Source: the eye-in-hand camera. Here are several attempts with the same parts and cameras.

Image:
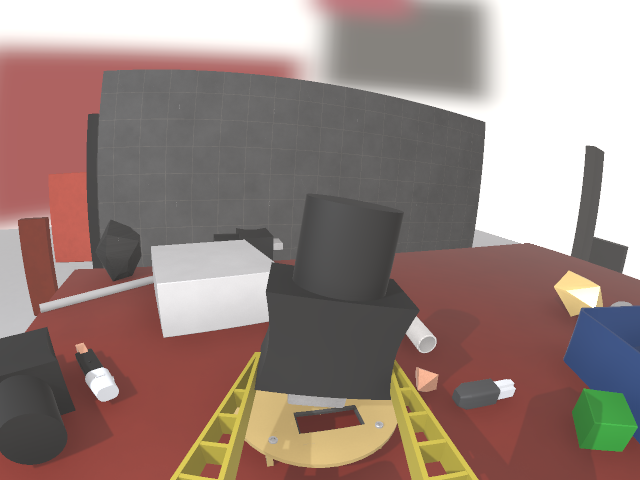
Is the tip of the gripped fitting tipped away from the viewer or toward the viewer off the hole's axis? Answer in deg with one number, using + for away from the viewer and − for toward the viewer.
-2

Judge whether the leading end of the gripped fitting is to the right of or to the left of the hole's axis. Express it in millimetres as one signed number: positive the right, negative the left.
-7.5

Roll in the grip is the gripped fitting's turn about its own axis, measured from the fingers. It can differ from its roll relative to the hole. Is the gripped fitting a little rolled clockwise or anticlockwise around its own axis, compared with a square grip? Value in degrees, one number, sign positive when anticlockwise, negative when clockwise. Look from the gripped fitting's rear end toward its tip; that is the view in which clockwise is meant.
5

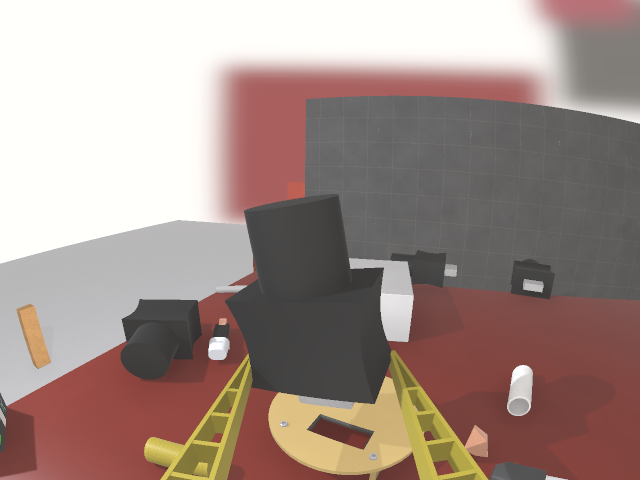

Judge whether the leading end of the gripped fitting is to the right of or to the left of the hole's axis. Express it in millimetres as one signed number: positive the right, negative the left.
-6.7

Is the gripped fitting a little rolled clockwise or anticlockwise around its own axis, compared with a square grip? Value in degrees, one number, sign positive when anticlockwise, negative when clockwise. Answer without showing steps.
-22

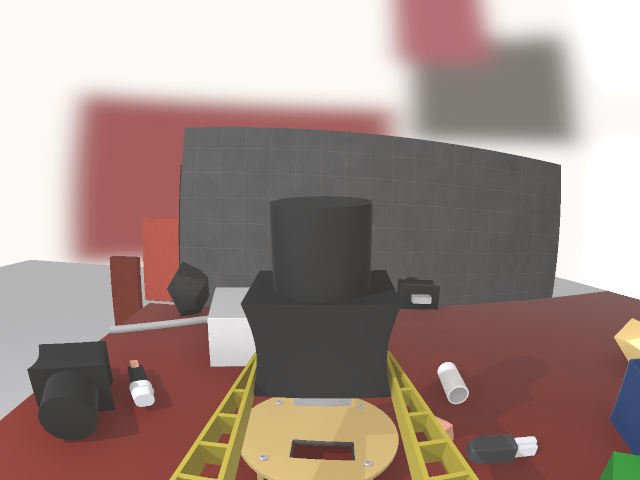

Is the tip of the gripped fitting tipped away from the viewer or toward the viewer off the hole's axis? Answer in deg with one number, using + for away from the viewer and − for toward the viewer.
10

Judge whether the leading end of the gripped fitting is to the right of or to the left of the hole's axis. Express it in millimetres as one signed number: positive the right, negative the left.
-1.2

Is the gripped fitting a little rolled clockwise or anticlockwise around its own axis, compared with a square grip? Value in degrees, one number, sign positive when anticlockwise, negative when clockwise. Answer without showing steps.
-1

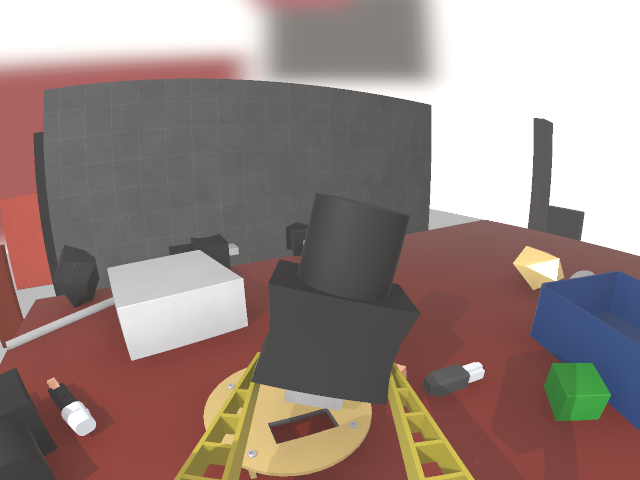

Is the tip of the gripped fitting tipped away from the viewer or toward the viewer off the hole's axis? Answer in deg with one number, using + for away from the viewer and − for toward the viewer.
-3

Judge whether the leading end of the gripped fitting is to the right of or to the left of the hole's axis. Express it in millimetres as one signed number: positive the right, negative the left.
4.9

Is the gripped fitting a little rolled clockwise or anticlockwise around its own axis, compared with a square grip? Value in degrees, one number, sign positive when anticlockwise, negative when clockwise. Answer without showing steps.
0

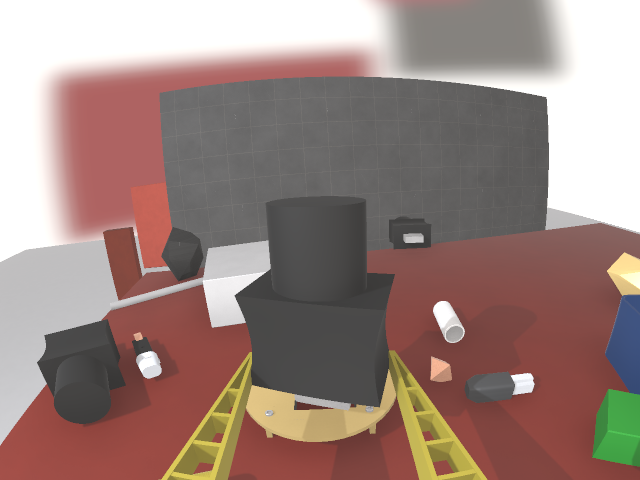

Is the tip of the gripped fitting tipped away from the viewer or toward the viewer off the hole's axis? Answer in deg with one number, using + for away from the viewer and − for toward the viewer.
-1

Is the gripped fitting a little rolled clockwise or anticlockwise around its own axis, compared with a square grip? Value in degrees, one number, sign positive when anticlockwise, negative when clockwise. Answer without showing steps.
-18

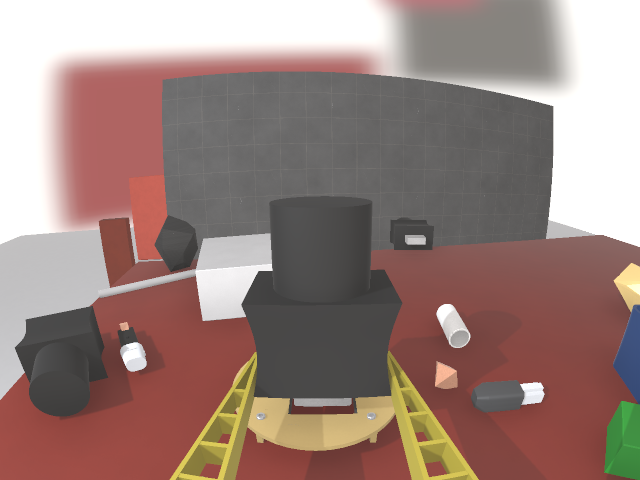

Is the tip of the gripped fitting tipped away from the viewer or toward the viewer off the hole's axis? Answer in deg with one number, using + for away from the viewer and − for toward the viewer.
0

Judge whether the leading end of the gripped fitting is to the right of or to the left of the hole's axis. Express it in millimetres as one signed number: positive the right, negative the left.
0.0

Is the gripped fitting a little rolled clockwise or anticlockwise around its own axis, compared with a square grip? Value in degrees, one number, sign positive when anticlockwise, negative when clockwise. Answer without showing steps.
0

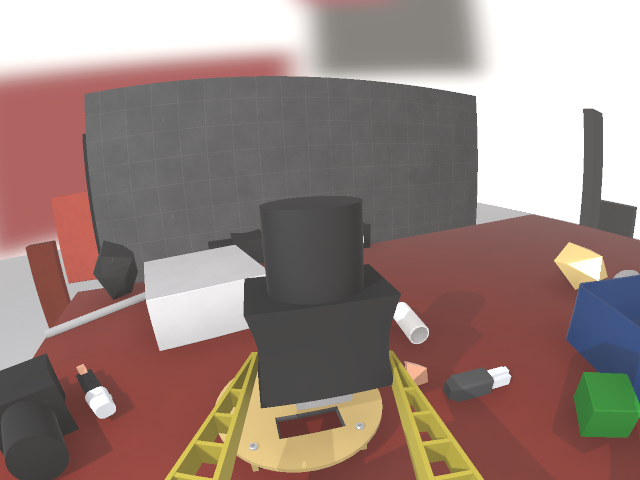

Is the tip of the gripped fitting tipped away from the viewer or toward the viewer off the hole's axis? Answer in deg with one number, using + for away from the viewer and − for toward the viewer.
0

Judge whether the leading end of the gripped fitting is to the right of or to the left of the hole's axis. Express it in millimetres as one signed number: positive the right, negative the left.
7.5

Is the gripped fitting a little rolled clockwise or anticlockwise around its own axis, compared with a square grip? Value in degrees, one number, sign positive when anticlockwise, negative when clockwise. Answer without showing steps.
12

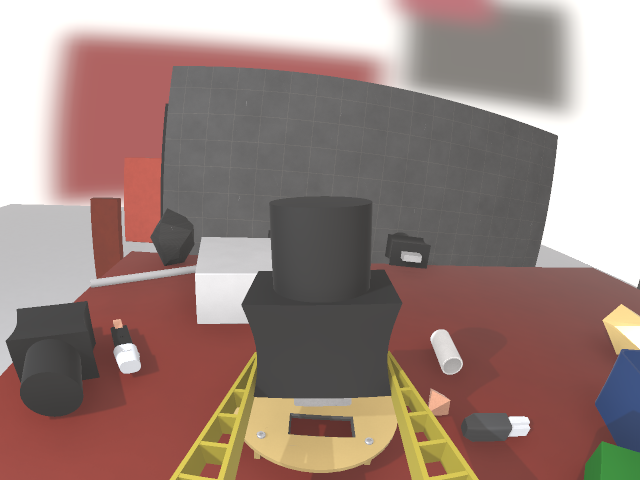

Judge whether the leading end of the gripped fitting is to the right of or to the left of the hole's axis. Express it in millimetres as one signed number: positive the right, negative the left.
-1.5

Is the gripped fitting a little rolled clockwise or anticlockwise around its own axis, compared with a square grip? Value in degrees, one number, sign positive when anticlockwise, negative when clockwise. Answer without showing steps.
0
